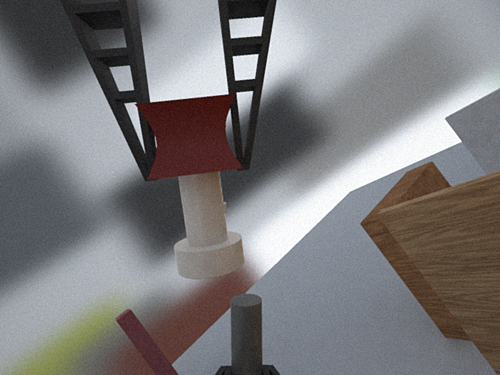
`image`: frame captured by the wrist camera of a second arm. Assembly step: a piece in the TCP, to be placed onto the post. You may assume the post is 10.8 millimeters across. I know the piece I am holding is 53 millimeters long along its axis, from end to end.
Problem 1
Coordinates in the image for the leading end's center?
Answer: [211, 265]
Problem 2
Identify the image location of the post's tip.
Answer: [246, 299]
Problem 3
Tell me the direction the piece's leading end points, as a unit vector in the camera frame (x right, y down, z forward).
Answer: [0.12, 0.99, 0.12]
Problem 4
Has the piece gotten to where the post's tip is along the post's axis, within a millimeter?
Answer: no
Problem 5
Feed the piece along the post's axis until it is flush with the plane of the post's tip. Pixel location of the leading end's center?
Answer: [212, 301]
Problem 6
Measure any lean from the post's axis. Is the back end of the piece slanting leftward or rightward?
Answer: It slants leftward.
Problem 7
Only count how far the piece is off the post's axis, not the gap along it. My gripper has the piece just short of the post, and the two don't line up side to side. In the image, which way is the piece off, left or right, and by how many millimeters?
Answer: Left, 11.6 mm
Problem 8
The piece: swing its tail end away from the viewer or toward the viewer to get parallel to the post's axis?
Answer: away
